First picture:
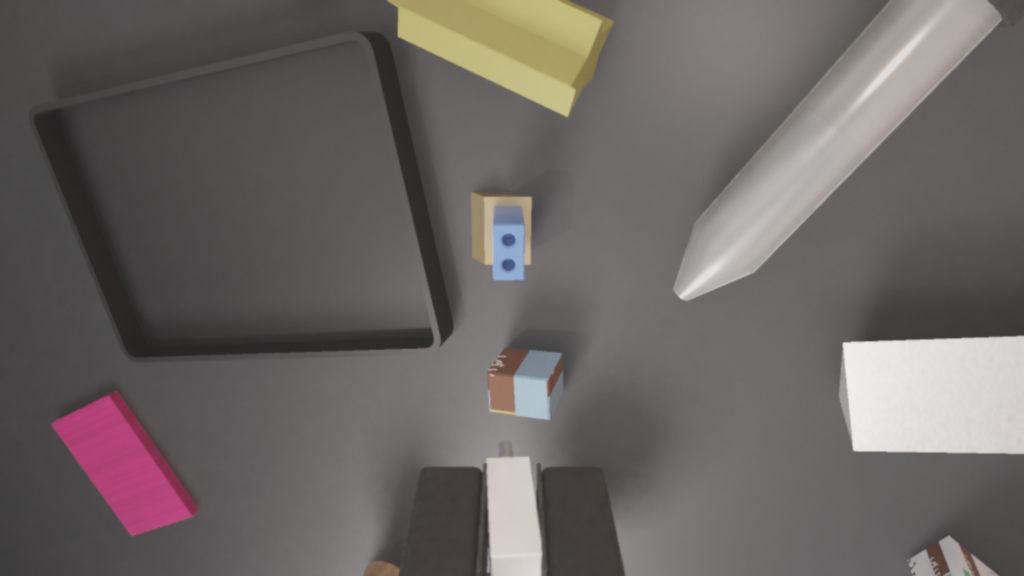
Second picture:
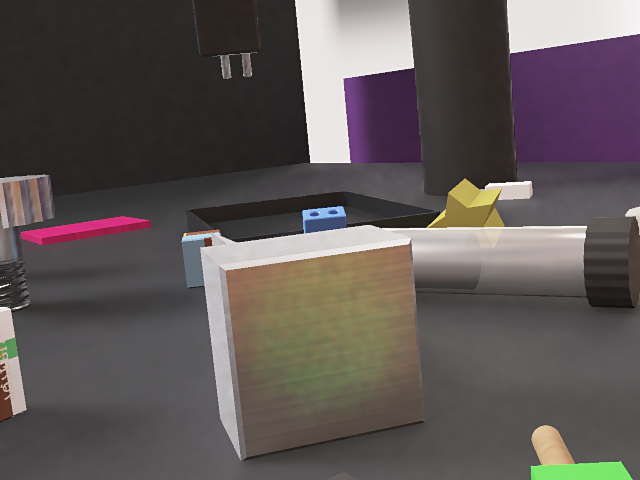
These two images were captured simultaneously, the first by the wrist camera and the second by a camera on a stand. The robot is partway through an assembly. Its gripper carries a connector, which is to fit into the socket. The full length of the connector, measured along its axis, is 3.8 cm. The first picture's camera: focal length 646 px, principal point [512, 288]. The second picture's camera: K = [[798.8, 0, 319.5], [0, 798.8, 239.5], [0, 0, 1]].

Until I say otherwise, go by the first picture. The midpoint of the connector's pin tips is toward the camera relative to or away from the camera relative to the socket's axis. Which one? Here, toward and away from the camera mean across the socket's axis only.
away
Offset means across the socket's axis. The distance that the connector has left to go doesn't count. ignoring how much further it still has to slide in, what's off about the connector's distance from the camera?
it's too far
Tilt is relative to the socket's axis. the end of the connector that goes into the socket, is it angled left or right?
left
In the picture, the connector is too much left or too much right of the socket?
Too much left
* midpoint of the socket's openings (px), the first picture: [508, 253]
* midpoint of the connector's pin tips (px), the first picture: [505, 460]
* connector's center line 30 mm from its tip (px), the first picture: [513, 559]
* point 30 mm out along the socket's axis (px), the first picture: [510, 290]
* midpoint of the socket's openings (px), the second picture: [323, 212]
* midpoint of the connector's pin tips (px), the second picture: [237, 76]
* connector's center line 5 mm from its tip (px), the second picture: [236, 64]
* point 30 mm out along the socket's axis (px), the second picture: [319, 146]
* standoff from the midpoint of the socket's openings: 61.2 mm
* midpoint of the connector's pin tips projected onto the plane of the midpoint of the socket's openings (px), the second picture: [253, 218]
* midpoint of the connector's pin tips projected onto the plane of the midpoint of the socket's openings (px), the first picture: [503, 341]
